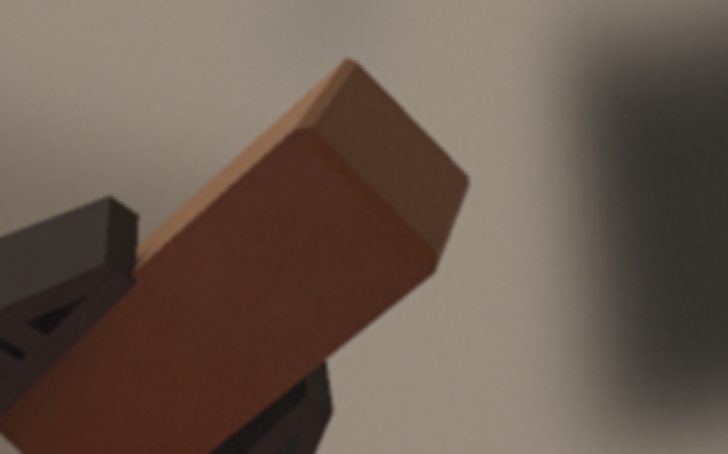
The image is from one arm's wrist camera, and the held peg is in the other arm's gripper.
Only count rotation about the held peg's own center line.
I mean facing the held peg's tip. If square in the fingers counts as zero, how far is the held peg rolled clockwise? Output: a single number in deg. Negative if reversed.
20
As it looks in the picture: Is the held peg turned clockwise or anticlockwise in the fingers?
Clockwise
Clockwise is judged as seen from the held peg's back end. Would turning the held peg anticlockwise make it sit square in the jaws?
No
